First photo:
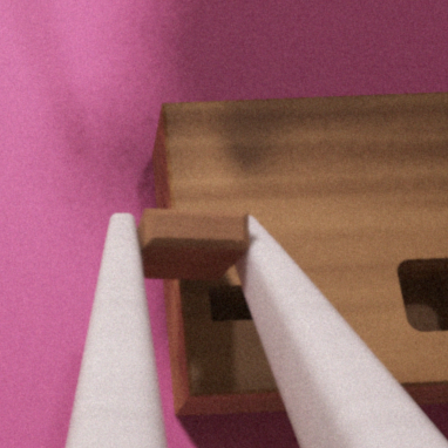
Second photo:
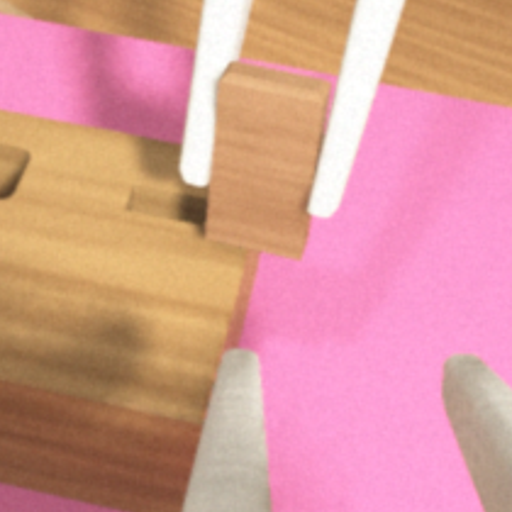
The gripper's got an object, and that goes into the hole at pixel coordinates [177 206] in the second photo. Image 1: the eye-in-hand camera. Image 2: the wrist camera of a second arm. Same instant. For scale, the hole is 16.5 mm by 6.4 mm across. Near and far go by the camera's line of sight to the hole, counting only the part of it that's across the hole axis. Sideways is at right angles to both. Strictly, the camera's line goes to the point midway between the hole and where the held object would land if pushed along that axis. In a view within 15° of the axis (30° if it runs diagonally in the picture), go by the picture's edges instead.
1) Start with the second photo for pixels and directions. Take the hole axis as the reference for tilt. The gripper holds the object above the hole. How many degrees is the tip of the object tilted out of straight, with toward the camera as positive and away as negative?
+6°
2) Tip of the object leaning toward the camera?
Yes
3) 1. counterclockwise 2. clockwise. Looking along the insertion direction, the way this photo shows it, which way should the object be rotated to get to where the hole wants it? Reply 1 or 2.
1
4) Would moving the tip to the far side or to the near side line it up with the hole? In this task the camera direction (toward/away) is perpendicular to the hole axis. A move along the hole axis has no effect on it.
Far side
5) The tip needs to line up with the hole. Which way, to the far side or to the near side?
Far side
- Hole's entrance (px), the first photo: (255, 301)
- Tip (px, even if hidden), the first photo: (172, 264)
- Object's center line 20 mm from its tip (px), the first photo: (186, 243)
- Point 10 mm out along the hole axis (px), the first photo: (265, 288)
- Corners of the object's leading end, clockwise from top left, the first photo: (135, 254), (209, 256), (209, 275), (135, 273)
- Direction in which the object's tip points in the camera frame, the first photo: [-0.02, 0.37, 0.93]
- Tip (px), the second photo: (256, 243)
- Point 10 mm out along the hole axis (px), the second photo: (179, 163)
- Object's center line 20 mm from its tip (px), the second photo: (268, 144)
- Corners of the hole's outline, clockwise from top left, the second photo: (133, 184), (229, 202), (221, 229), (124, 210)
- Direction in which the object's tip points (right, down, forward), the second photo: [-0.06, 0.79, 0.61]
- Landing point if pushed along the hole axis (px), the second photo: (255, 253)
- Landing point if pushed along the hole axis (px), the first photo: (171, 268)
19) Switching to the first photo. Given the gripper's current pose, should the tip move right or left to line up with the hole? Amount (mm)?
16 mm right
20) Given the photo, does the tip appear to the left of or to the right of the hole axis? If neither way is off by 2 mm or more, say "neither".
Left
